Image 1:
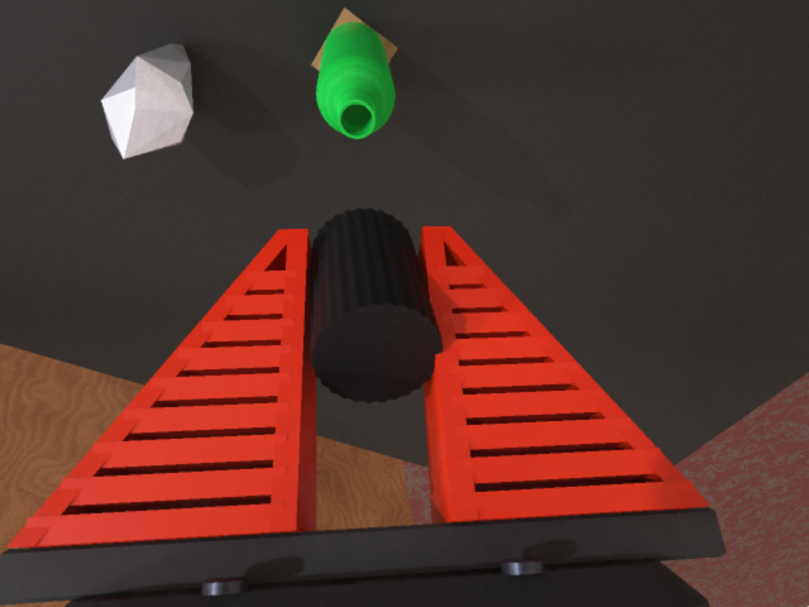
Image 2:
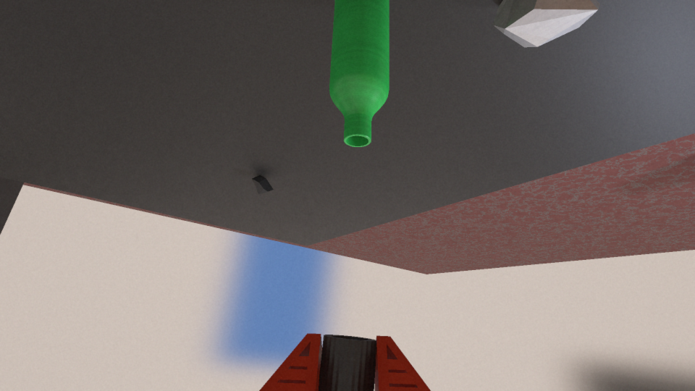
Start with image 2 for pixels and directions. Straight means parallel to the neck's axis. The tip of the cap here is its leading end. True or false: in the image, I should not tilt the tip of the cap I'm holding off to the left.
False

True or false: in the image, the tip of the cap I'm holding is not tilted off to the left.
True
